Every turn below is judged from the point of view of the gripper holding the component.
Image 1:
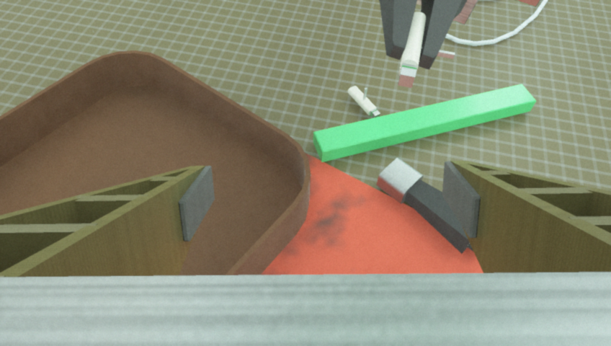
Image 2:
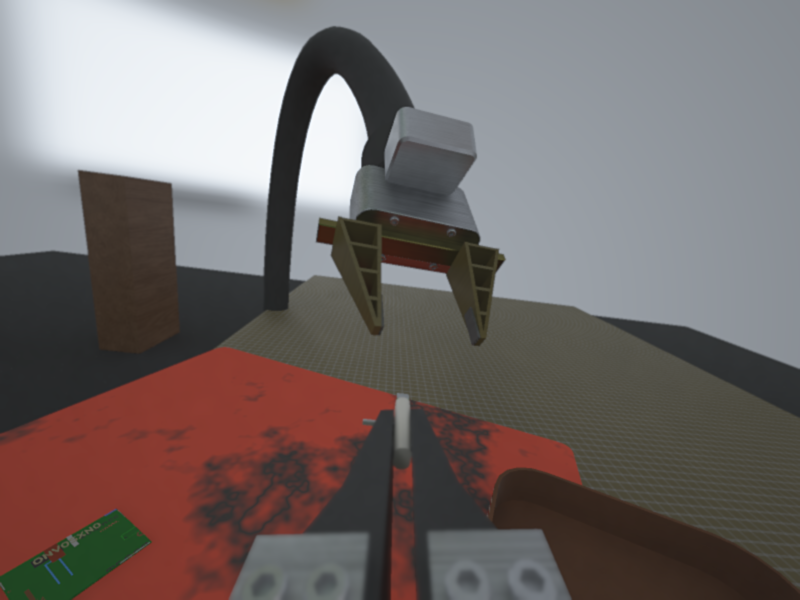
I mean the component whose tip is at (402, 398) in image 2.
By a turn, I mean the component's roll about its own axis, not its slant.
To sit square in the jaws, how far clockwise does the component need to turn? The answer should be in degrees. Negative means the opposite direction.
-9
